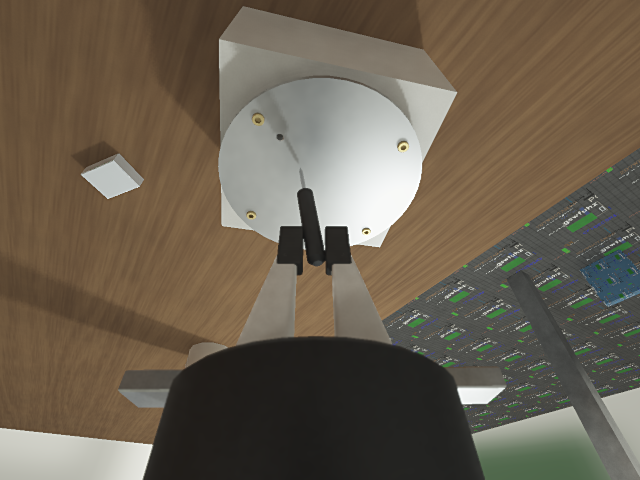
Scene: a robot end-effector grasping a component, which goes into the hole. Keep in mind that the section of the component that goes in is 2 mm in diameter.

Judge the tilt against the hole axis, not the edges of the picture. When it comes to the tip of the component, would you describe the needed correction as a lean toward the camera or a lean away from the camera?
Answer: Away
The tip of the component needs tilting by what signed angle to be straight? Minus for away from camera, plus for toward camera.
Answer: -4°
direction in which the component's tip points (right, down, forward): [-0.15, -0.77, 0.62]
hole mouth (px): (279, 137)
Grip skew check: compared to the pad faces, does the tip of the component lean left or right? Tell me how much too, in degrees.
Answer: 8° left
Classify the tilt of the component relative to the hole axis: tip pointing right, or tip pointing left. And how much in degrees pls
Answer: 9° left
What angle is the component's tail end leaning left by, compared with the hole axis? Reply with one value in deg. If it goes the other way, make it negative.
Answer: -9
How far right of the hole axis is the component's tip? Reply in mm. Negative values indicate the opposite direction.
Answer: 11.7
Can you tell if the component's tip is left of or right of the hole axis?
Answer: right
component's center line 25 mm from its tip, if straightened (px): (298, 198)
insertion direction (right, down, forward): [-0.01, -0.72, 0.70]
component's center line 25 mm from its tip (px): (306, 201)
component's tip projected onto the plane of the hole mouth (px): (300, 166)
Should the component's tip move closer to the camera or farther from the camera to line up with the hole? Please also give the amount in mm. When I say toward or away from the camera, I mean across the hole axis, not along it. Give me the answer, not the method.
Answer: 14.8 mm closer
